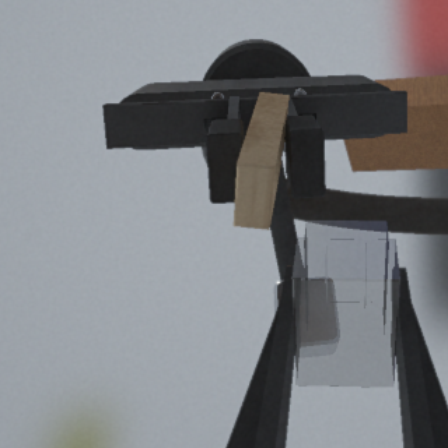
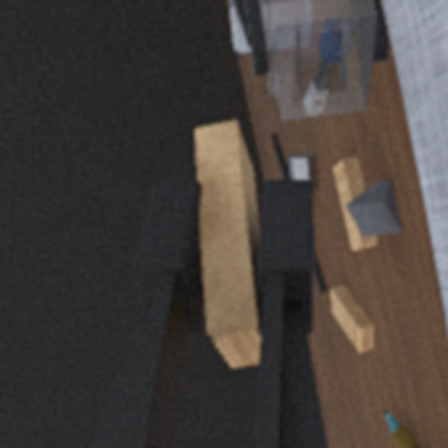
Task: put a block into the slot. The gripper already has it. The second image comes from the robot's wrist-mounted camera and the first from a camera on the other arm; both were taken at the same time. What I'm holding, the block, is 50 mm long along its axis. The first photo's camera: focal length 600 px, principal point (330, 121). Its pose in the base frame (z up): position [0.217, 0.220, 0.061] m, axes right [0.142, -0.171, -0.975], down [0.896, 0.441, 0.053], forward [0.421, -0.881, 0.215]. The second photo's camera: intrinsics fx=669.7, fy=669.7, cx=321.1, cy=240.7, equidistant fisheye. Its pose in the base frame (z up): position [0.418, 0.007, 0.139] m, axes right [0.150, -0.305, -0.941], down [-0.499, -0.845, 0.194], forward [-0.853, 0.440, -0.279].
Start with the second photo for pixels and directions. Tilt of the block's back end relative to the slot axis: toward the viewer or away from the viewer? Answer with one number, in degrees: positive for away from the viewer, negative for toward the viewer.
-2
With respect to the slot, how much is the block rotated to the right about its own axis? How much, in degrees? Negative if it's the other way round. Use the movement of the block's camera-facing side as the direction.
-7
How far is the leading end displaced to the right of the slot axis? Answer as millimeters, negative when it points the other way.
-24.6
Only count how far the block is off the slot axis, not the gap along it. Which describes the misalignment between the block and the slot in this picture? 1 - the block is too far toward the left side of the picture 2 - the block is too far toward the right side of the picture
1
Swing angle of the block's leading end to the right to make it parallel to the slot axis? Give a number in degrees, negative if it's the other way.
-1
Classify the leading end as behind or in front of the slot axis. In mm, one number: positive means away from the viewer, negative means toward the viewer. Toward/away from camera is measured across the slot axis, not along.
+18.6
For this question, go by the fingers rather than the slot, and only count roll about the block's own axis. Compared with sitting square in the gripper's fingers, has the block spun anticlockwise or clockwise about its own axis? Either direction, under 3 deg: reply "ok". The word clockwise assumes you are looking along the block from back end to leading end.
Anticlockwise
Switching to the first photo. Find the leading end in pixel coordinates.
(253, 198)
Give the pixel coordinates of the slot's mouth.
(346, 267)
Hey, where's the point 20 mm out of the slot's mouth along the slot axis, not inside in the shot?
(346, 223)
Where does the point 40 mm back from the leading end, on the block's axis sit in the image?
(269, 132)
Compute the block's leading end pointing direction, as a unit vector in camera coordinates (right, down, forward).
[-0.01, 0.40, -0.92]
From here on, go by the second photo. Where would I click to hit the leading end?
(225, 148)
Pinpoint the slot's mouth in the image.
(325, 71)
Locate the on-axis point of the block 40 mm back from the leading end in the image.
(239, 304)
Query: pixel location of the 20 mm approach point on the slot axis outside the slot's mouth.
(343, 145)
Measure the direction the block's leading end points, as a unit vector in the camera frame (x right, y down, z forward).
[-0.15, -0.85, 0.51]
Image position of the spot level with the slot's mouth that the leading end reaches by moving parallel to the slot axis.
(224, 143)
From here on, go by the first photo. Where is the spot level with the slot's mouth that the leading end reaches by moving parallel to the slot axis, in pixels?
(252, 201)
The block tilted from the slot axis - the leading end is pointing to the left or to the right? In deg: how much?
Right, 1 deg
